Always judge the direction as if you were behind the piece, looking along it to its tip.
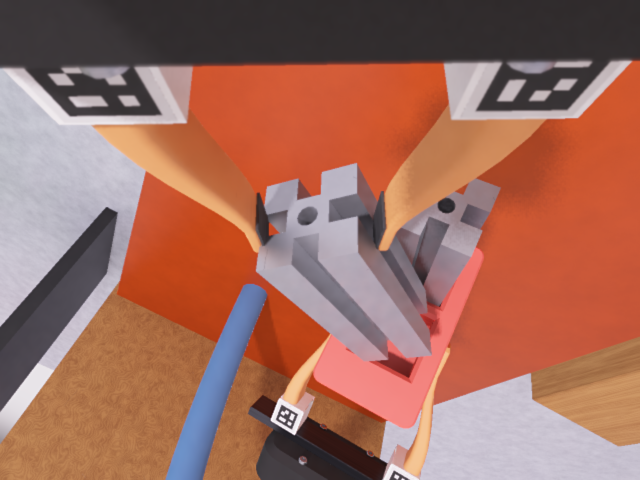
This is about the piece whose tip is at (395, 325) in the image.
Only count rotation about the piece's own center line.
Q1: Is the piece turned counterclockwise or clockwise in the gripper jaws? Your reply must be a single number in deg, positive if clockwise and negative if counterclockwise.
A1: 3
